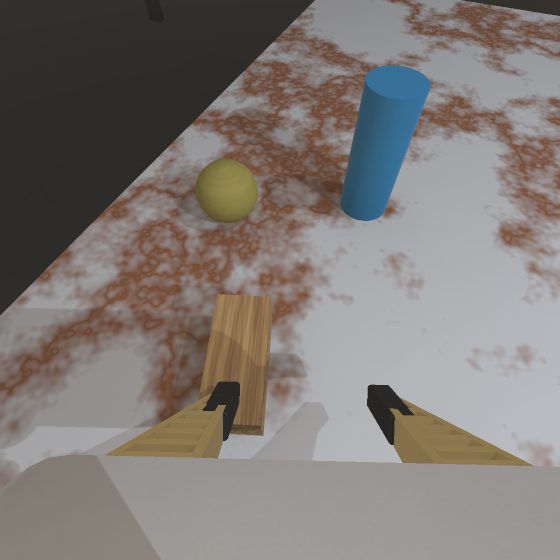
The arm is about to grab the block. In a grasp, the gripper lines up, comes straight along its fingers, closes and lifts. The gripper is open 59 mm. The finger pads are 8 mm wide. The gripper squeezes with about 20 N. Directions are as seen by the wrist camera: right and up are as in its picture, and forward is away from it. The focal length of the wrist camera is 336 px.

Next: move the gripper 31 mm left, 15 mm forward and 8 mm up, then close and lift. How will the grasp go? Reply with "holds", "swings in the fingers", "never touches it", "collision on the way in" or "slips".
holds

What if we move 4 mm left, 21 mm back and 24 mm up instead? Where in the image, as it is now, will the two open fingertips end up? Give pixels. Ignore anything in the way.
[223, 350] and [369, 353]

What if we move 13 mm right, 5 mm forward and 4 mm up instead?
[268, 381] and [391, 384]

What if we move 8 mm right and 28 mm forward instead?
[261, 375] and [369, 378]

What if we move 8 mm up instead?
[239, 375] and [367, 378]

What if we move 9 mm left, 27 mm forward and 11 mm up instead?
[229, 356] and [337, 359]

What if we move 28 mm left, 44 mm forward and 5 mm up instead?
[201, 359] and [300, 362]

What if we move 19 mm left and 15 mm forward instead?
[206, 383] and [322, 385]
